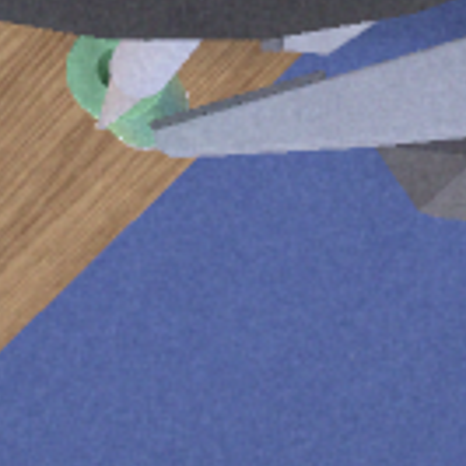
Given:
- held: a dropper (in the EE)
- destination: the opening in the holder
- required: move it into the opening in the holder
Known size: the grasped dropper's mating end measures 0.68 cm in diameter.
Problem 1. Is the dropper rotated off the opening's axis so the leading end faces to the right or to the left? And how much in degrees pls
Left, 12.9°
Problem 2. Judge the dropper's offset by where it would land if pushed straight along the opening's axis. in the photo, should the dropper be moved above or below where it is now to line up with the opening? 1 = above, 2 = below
1
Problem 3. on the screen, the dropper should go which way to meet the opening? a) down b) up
b
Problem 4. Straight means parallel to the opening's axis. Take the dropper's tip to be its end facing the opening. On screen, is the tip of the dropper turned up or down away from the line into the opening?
down
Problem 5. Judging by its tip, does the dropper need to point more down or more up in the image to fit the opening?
up
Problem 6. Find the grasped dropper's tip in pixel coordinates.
[100, 126]
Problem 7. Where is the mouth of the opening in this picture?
[116, 68]
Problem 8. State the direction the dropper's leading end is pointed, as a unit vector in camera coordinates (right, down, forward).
[-0.16, 0.17, 0.97]
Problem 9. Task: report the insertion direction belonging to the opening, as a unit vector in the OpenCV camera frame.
[0.06, 0.13, 0.99]
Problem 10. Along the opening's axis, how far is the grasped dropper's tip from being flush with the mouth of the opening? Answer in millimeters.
Hard to tell from nearly end-on: about 14 to 40 mm. A look from the side would help.
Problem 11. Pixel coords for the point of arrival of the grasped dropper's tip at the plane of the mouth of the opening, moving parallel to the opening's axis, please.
[114, 137]
